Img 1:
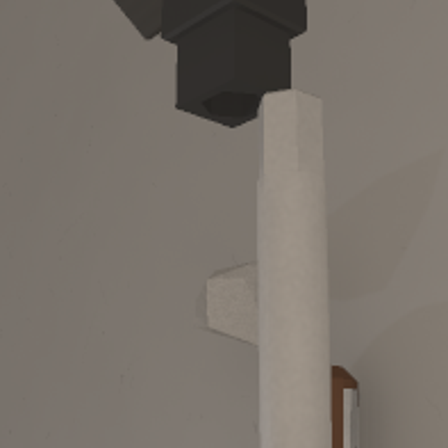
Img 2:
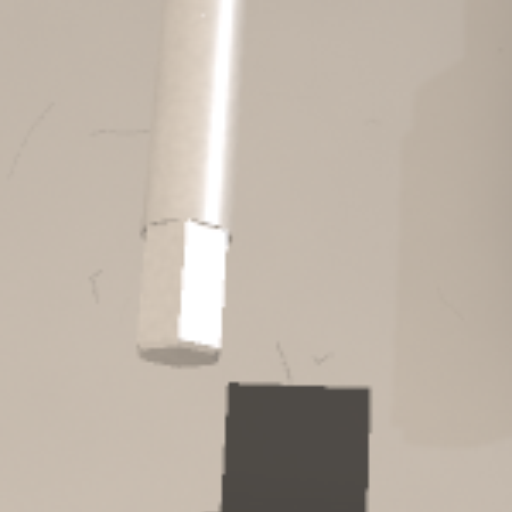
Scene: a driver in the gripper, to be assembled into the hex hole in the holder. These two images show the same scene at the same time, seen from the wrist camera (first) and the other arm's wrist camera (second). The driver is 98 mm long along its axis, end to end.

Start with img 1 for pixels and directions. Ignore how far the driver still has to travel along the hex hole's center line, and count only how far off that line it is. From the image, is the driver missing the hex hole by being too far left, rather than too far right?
No

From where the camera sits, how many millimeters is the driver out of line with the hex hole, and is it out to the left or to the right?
6 mm, to the right

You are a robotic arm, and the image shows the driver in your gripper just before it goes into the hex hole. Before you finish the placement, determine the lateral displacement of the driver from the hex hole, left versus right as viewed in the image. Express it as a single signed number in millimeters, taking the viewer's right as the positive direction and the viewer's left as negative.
+6 mm

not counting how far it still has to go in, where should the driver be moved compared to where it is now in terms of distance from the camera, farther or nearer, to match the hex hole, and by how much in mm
farther, 7 mm

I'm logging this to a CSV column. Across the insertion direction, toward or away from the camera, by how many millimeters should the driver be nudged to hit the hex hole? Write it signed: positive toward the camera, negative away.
-7

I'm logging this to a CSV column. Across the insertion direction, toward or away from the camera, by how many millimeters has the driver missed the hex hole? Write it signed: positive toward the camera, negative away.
7
